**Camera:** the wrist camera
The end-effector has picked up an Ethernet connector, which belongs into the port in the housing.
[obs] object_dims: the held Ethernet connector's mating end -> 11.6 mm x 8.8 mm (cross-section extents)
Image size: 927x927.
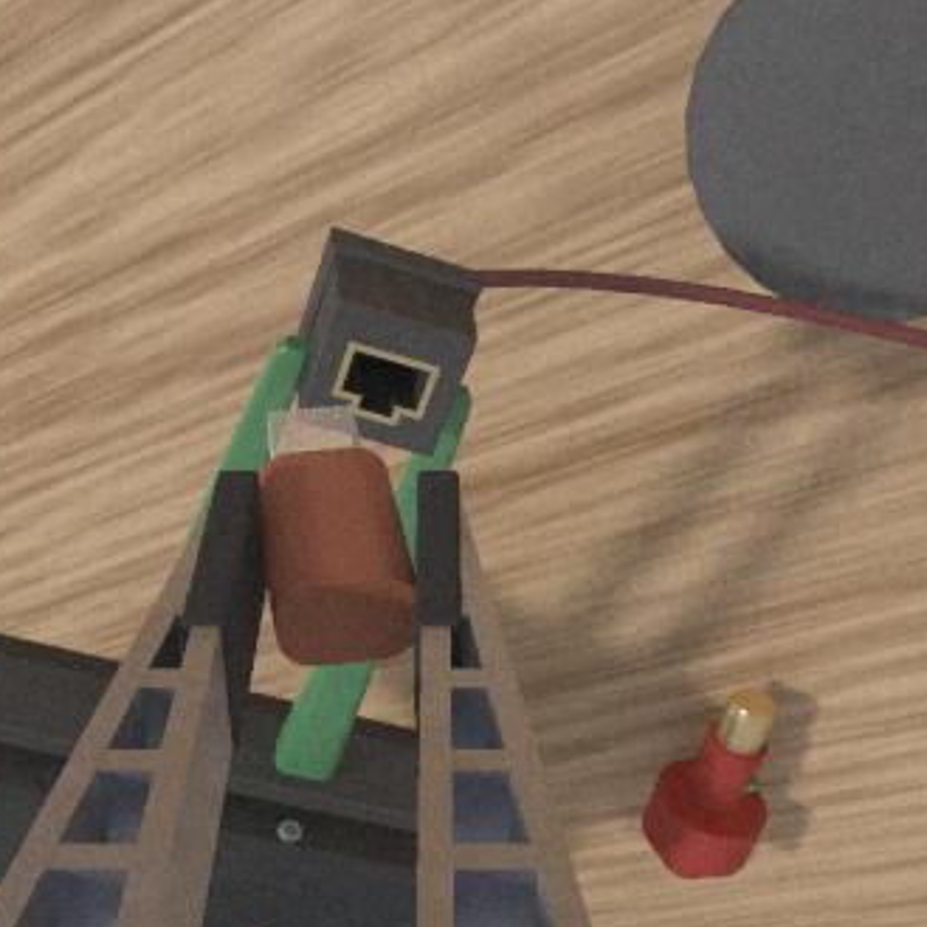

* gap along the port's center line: 19.2 mm
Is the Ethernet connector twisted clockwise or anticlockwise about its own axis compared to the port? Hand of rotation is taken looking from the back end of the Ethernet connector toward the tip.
anticlockwise
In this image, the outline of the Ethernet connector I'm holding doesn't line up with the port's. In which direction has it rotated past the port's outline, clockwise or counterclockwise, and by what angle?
Counterclockwise, 19°.
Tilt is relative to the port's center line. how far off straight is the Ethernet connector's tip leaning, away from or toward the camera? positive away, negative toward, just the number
-2°
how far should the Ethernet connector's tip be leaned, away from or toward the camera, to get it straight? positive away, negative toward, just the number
+2°
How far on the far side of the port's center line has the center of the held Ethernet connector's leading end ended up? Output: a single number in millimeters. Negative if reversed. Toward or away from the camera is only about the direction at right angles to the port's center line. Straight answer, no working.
-2.6
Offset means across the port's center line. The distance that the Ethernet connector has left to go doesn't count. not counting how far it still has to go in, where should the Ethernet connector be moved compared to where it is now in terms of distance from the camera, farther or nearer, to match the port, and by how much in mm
farther, 2.6 mm
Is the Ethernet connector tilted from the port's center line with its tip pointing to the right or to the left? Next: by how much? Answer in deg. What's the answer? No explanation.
left, 7°
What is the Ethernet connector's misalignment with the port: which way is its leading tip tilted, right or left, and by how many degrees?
Left, 7 degrees
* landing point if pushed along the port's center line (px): (313, 365)
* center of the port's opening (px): (385, 381)
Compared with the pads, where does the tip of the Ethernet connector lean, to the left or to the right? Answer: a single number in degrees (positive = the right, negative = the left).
-10
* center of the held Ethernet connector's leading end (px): (310, 427)
